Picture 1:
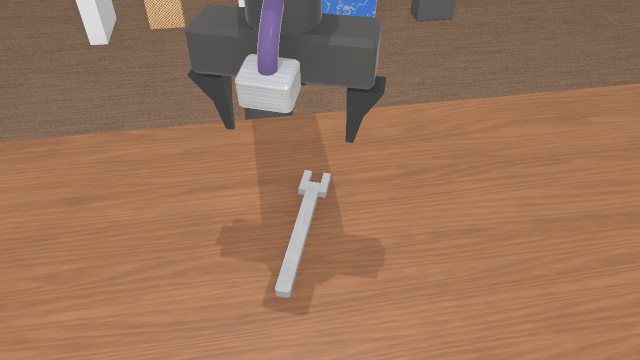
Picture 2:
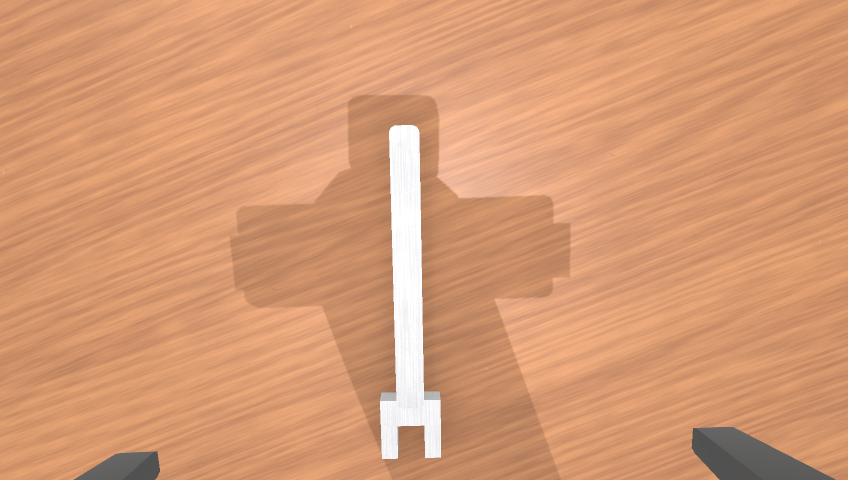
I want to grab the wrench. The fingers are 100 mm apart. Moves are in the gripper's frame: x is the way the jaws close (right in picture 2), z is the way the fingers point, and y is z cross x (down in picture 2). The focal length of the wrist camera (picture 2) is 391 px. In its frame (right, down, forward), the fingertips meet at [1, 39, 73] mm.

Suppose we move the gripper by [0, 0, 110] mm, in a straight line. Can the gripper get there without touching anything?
Yes.

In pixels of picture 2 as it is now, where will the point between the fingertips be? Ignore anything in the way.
[421, 291]

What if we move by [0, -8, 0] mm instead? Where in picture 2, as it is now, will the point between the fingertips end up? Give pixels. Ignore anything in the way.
[426, 411]
